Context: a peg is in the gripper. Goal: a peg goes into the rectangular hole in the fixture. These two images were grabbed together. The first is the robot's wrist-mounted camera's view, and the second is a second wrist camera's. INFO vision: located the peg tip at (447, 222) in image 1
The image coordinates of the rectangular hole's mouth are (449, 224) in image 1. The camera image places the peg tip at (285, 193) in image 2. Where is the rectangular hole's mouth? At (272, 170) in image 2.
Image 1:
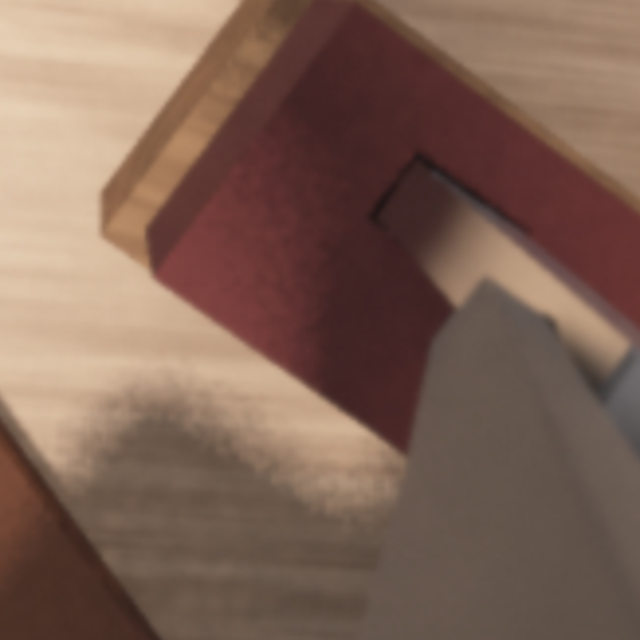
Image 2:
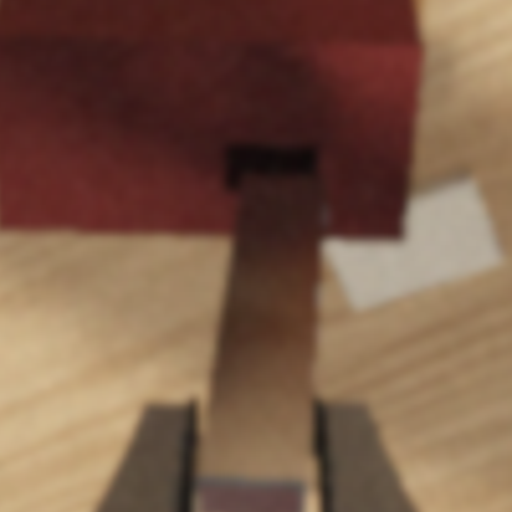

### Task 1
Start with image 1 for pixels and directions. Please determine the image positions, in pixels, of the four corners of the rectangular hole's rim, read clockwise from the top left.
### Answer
(418, 150), (529, 231), (480, 298), (368, 217)
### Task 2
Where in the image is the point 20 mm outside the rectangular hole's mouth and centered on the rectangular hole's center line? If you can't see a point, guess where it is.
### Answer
(503, 265)
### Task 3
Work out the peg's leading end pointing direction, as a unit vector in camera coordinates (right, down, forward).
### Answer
[-0.18, -0.13, 0.97]
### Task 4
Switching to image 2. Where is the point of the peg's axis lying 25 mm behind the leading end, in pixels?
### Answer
(271, 319)
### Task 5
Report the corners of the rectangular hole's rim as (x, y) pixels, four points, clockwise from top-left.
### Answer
(225, 144), (321, 148), (318, 195), (224, 192)
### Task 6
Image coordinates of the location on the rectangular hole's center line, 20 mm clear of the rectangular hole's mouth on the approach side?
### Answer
(272, 269)
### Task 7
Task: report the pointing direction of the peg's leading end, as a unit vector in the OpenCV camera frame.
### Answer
[0.07, -0.59, 0.81]
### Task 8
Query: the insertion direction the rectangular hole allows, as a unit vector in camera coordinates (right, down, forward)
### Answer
[0.01, -0.62, 0.79]
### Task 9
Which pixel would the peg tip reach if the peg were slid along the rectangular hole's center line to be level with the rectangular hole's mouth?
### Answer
(284, 171)
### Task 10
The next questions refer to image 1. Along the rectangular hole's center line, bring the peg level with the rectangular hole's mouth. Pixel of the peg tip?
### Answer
(435, 213)
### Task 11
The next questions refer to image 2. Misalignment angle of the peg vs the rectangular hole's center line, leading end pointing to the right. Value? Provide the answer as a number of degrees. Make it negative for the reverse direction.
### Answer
4
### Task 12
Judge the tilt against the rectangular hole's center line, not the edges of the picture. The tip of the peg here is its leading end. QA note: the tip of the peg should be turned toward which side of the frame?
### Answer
Left
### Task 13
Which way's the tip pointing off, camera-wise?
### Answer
Away from the camera.
